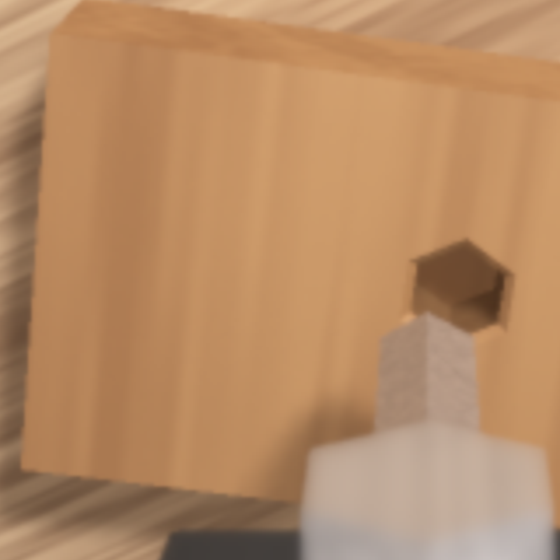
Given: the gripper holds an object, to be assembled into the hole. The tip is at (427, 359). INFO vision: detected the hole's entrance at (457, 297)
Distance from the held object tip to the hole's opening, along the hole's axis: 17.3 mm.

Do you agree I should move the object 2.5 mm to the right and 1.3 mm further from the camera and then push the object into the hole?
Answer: No. Turn the object 8 degrees clockwise, as seen from its tail end. Then make that move, and push it straight in.

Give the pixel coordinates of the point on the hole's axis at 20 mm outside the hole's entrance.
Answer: (462, 388)

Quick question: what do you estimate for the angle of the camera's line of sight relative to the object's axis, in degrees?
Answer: 22 degrees

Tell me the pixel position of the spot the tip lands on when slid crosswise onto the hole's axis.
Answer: (461, 374)

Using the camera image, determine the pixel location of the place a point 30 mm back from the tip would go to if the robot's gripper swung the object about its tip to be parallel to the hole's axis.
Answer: (427, 545)

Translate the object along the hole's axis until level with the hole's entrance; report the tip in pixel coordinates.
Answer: (427, 283)
